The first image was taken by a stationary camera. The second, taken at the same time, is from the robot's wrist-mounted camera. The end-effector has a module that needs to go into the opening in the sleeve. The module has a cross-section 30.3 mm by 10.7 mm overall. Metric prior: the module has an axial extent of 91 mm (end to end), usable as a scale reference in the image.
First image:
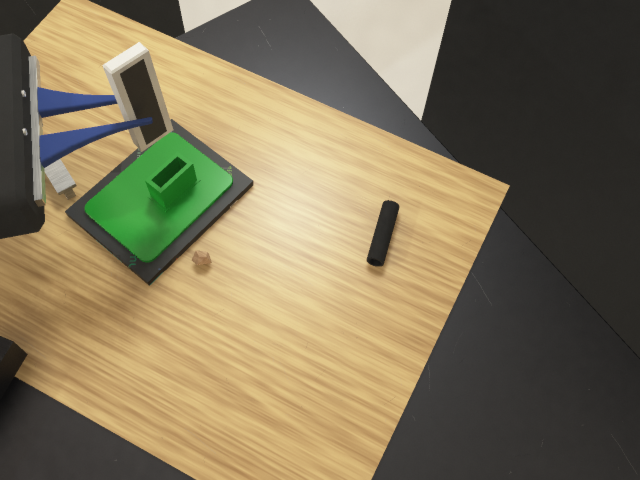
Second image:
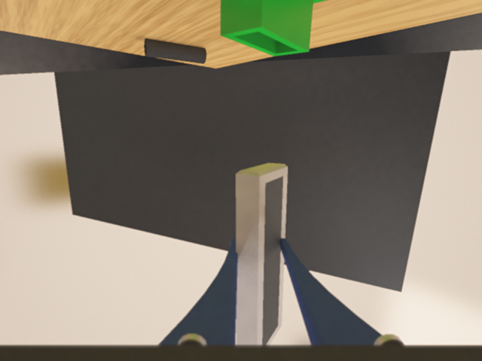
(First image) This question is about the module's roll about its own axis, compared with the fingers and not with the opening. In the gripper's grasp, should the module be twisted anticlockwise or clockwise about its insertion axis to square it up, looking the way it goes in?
Clockwise

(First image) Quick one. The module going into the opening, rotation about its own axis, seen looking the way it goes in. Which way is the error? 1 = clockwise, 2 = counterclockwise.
1

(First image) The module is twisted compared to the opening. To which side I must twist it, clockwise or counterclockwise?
Counterclockwise

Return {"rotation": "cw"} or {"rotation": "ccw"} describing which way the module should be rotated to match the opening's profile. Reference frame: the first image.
{"rotation": "ccw"}

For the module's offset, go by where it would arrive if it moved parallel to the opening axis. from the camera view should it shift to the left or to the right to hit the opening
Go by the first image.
to the right

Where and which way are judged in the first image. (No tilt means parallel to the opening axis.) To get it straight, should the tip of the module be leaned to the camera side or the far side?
Lean it 2.0° to the far side.

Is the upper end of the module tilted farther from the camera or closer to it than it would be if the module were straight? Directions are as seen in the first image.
farther

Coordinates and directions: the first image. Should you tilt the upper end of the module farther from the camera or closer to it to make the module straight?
closer
